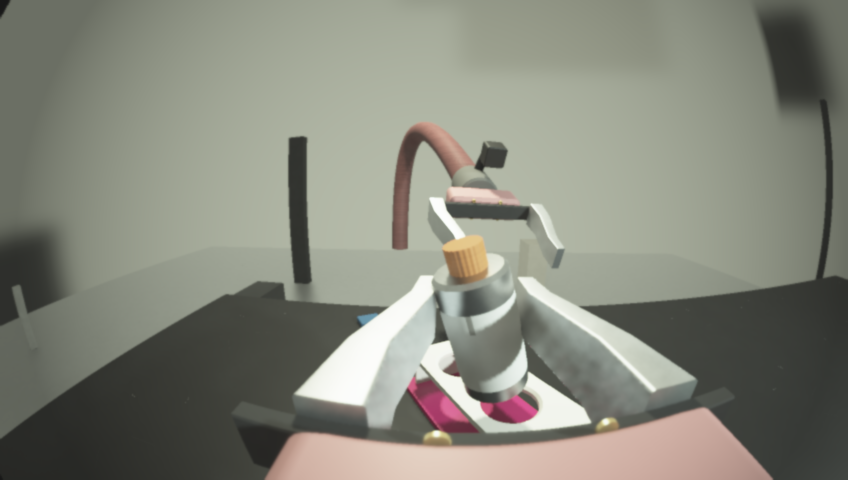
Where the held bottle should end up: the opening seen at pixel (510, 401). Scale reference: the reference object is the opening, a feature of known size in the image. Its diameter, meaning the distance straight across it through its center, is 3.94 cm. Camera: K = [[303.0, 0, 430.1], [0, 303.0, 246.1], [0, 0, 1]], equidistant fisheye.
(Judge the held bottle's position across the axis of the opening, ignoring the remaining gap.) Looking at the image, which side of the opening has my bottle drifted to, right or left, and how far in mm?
Left, 10.1 mm
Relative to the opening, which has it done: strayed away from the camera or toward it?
toward
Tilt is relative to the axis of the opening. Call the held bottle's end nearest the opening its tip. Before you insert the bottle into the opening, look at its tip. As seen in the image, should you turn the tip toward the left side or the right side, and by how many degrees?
The left side, 14 degrees
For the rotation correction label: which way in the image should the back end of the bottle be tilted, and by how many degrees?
Right, 14°
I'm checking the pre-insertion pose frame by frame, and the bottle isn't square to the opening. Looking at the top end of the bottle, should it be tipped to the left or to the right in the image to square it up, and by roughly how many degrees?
To the right, about 14°
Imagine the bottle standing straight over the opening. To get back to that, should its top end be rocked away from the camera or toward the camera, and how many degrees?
Away from the camera, 11 degrees.
